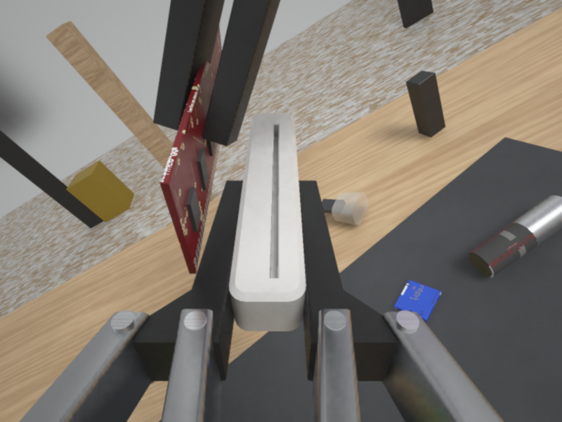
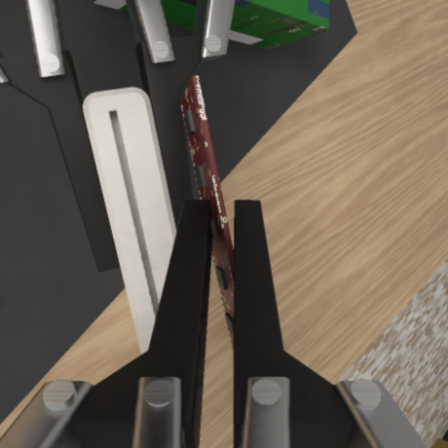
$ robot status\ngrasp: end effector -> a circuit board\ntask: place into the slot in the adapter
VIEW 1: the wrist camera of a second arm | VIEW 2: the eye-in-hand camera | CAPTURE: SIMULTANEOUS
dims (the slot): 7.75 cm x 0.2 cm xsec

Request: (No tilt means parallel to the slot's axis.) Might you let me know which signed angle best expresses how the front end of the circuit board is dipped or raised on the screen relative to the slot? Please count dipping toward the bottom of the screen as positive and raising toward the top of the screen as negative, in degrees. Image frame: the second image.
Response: +5°
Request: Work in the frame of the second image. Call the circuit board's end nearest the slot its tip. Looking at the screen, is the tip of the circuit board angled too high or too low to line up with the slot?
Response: Too low
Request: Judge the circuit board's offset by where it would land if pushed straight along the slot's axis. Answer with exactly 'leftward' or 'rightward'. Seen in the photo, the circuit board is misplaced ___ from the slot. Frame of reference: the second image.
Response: rightward
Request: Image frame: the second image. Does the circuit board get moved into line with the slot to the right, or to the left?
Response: left
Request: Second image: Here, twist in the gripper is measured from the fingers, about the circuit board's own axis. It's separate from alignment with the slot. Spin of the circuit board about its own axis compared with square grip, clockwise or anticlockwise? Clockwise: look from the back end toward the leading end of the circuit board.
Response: anticlockwise
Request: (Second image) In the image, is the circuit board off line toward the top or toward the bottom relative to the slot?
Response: Toward the top
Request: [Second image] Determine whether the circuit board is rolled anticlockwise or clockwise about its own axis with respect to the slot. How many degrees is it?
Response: anticlockwise, 1°
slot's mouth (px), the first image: (275, 180)
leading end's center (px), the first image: (212, 170)
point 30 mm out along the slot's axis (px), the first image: (274, 92)
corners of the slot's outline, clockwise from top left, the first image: (273, 125), (278, 125), (277, 273), (269, 273)
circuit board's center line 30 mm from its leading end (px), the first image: (199, 81)
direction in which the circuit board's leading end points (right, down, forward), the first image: [-0.04, 0.66, 0.75]
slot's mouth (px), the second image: (142, 242)
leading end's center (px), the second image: (209, 232)
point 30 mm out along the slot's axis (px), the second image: (149, 265)
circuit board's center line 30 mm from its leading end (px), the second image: (227, 240)
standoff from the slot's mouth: 4 mm
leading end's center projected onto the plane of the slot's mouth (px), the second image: (207, 230)
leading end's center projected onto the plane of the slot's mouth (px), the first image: (214, 179)
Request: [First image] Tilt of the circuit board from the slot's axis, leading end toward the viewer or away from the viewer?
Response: away
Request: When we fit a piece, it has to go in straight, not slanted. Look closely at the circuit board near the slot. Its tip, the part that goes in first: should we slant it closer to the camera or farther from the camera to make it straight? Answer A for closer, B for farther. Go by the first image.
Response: A
